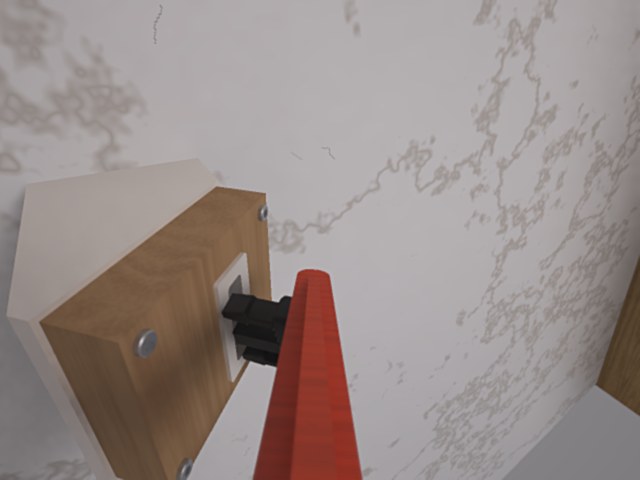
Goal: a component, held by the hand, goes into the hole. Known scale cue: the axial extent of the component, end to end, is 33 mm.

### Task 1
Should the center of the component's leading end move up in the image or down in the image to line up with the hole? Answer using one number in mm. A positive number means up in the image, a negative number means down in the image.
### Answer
3
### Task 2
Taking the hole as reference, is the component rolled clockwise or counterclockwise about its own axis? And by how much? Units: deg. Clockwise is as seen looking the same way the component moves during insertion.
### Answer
Counterclockwise, 14°
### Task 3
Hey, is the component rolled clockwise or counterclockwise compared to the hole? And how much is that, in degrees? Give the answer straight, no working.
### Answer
Counterclockwise, 14°
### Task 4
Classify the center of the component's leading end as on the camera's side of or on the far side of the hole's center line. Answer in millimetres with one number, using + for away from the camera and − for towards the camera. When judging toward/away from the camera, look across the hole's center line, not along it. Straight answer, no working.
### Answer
-3
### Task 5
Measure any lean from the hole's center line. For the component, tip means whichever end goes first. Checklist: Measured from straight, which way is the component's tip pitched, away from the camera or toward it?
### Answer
The tip is pitched 3° away from the camera.
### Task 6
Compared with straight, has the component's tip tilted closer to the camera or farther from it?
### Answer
Farther from the camera.
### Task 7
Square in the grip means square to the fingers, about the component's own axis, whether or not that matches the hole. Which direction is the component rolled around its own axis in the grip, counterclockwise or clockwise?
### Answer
Counterclockwise
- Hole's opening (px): [239, 319]
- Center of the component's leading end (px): [238, 328]
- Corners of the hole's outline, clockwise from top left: [240, 272], [248, 344], [237, 362], [227, 289]
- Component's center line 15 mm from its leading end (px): [279, 337]
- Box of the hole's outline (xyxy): [227, 272, 248, 362]
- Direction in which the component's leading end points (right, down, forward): [-0.95, -0.14, 0.27]
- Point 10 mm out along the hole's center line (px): [265, 325]
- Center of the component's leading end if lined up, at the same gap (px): [243, 320]
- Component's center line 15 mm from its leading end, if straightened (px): [280, 337]
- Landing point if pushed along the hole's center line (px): [234, 327]
